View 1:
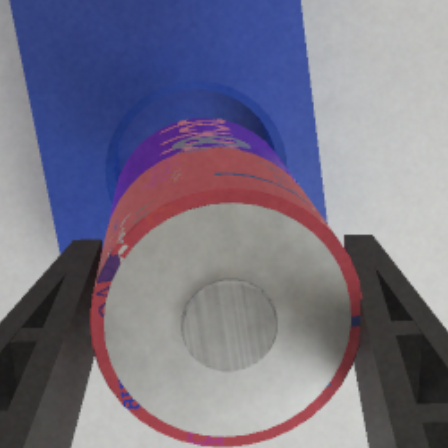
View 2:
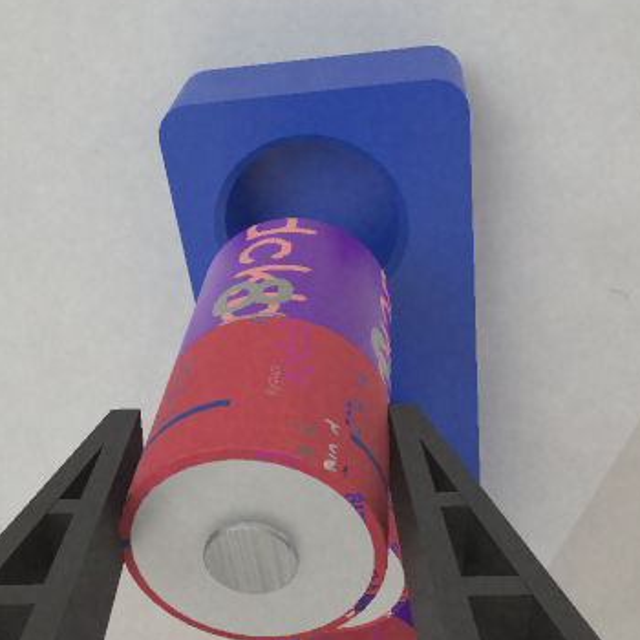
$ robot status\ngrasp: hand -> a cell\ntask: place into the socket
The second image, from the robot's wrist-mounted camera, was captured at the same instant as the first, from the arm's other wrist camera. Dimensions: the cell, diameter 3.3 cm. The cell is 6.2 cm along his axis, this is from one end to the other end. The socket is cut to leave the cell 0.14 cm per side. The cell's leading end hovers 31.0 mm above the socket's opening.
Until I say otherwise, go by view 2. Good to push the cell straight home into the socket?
Yes. It's lined up and straight, so guide it straight in.
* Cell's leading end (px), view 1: (204, 206)
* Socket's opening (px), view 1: (197, 172)
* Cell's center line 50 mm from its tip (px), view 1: (222, 293)
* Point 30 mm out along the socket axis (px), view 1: (204, 203)
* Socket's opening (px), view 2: (310, 229)
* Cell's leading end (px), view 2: (296, 304)
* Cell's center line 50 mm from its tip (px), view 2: (262, 494)
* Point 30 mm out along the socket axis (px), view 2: (297, 303)
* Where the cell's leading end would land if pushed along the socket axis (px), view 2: (310, 228)
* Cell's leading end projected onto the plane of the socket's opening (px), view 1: (197, 173)
